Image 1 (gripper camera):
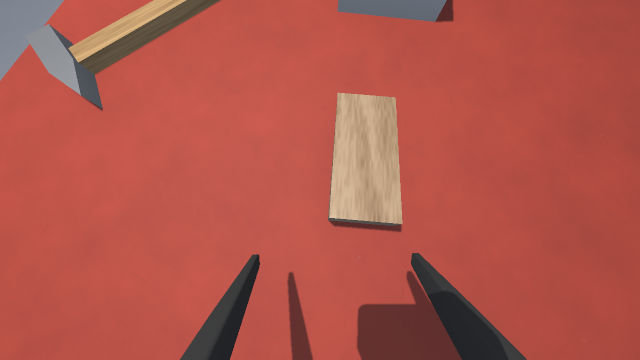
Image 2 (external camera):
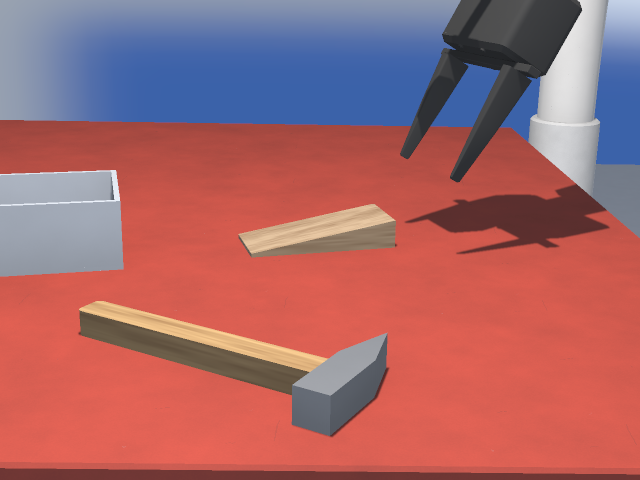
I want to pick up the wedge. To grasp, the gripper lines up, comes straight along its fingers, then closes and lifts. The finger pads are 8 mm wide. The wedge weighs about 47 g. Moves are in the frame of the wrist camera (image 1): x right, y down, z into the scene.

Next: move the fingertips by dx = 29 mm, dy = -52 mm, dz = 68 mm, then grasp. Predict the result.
It's held firmly, and lifts cleanly.

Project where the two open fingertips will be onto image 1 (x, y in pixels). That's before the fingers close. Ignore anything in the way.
(316, 168) and (416, 168)

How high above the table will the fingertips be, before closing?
9 mm
